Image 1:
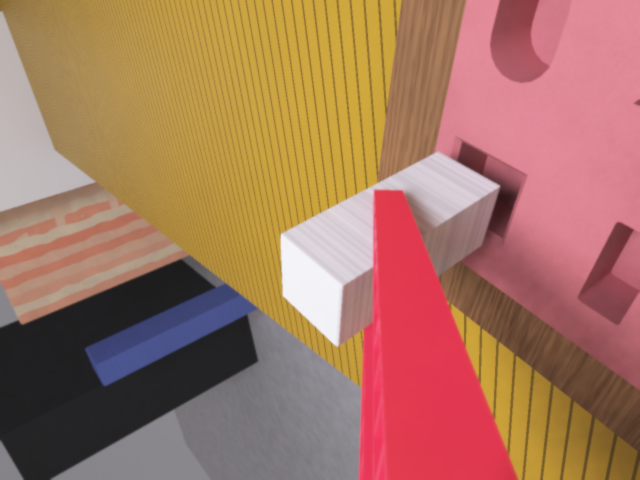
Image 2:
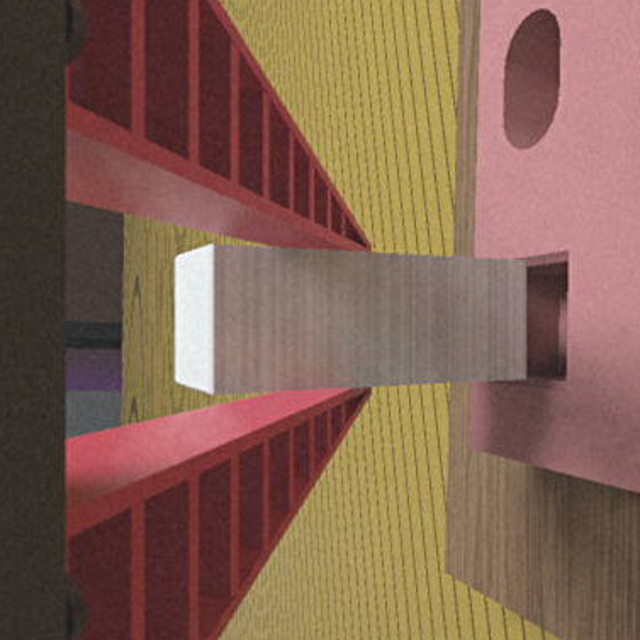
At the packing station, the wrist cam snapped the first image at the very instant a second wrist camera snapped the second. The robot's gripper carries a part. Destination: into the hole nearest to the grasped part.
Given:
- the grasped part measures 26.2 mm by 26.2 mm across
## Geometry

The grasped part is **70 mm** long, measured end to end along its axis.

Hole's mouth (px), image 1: (478, 191)
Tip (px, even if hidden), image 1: (461, 198)
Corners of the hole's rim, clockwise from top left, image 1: (458, 142), (521, 177), (499, 240), (443, 204)
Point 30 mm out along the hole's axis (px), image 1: (421, 220)
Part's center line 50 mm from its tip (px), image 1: (359, 260)
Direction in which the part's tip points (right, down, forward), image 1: [0.76, -0.43, 0.49]
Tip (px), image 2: (492, 319)
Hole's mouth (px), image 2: (524, 321)
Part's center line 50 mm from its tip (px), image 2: (292, 319)
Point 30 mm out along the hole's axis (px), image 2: (414, 316)
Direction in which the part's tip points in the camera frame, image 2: [0.87, 0.00, 0.49]
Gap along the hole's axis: 9 mm
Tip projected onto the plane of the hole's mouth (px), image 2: (522, 321)
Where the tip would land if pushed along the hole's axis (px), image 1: (477, 190)
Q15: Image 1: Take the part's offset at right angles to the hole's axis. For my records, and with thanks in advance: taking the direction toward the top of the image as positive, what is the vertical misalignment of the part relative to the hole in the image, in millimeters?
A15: +1 mm
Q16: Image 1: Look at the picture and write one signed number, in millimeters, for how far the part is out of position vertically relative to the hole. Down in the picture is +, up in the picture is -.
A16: -1 mm
